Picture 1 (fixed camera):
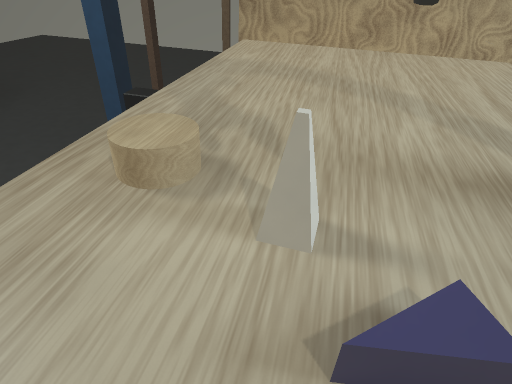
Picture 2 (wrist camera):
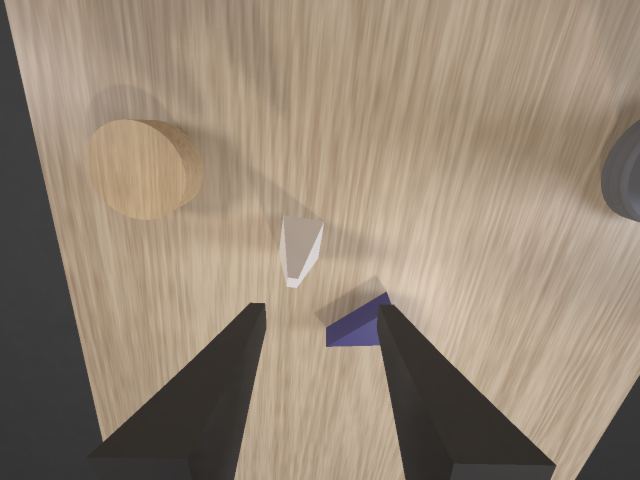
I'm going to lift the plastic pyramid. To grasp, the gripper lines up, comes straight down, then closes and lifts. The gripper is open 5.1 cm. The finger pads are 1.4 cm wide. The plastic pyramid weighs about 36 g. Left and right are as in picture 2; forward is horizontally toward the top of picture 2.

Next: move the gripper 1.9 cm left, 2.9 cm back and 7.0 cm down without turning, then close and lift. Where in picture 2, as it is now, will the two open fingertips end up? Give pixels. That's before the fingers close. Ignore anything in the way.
(259, 291) and (331, 291)

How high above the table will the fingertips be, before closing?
6.0 cm

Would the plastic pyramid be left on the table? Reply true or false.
true

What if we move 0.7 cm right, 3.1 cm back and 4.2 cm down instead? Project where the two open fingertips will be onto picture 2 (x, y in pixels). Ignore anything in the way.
(292, 316) and (375, 317)

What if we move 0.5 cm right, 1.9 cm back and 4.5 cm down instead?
(288, 297) and (371, 298)
